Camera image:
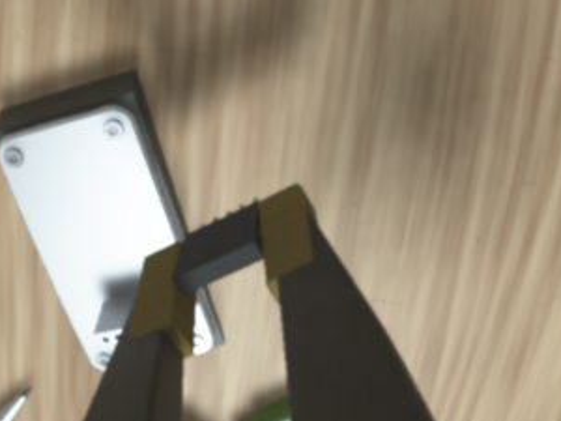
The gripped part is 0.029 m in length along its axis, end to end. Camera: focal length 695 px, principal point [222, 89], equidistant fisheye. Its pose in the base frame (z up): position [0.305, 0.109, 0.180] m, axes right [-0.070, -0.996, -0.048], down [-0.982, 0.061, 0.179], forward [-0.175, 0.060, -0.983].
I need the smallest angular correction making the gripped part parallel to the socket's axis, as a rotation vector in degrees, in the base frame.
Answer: [4, -4, 0]
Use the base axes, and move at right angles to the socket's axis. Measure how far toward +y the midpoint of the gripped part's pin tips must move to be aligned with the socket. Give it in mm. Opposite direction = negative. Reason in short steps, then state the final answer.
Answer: Move to the right ≈ -19.5 mm, along [-0.22, -0.98, -0.05]
Move away from the viewer ≈ 39.3 mm, along [-0.97, 0.22, -0.10]
y: -19.5 × -0.98 + 39.3 × 0.22 = 27.8 mm
Answer: 27.8
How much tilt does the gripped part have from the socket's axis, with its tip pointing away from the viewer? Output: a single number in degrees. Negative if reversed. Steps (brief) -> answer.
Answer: Tip at [228, 213]
20 mm back along its center line: [221, 250]
If it were straight, that would be at [228, 256]
The difference has a component of 5.0 px toward the viewer
At about 4.22 px/mm, that's 5.0 / 4.22 = 1.2 mm
Its rear end leans asin(1.2 / 20) = 3° that way, so its tip points away from the viewer
Answer: 3
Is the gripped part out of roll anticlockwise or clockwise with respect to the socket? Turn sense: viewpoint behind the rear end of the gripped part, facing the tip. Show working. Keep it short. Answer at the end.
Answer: Across its tip, its midline runs from [200, 226] to [258, 199]
Matched to the socket, that would run from [197, 220] to [260, 205]
So it's rolled about 13° anticlockwise
Answer: Anticlockwise
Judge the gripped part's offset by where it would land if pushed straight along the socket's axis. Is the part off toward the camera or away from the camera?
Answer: toward the camera
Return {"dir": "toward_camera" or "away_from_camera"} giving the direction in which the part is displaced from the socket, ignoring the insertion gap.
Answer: {"dir": "toward_camera"}
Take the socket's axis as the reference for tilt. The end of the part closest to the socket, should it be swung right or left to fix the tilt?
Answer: It should be swung left.
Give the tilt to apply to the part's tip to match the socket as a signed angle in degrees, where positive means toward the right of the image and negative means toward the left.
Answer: -5°
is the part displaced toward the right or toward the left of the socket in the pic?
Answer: toward the right
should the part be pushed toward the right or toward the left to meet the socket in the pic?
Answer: toward the left
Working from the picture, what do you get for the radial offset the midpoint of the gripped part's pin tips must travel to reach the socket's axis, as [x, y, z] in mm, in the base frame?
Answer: [-33.9, 27.6, -3.0]
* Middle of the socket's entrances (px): [130, 334]
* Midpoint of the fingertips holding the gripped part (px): [227, 235]
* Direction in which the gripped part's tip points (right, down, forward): [0.09, -0.21, 0.97]
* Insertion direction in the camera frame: [0.02, -0.28, 0.96]
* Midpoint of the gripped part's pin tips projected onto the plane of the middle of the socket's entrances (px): [228, 212]
